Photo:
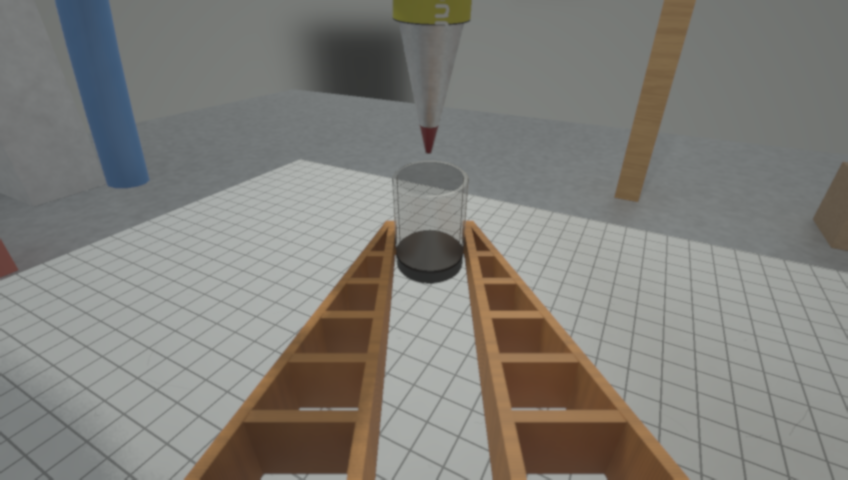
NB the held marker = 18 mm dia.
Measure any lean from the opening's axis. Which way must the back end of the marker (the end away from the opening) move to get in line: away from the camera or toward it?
Toward it
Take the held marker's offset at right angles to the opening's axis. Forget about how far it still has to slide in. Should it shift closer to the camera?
Yes
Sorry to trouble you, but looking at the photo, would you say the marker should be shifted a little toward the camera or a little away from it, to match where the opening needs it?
toward
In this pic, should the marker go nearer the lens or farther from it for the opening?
Nearer
